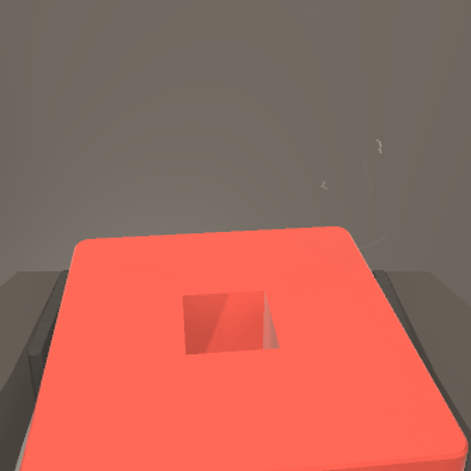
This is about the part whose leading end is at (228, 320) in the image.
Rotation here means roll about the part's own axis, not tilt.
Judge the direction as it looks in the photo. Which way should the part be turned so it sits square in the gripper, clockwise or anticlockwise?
clockwise
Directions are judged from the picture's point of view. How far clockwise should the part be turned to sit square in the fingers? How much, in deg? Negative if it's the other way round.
6
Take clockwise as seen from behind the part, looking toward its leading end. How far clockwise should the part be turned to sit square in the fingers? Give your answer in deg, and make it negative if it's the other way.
-6
